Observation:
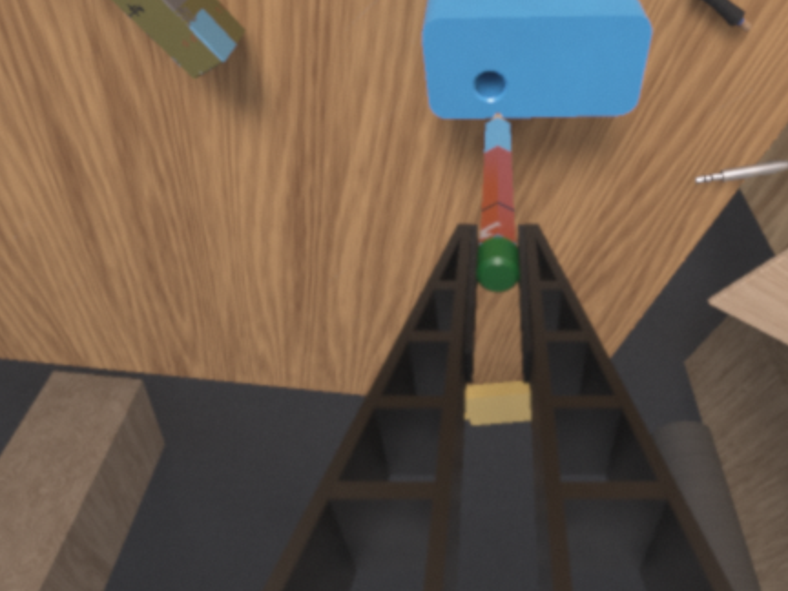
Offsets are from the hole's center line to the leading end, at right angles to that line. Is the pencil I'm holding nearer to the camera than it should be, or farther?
It's farther than it should be.
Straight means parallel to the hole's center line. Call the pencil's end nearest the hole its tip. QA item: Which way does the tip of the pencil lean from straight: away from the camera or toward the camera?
The tip leans 13° away from the camera.
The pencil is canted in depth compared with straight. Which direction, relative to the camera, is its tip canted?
Away from the camera
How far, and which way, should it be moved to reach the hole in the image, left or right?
2.7 mm left
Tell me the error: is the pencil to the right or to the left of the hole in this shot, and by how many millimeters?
To the right, 2.7 millimeters
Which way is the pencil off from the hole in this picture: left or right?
right
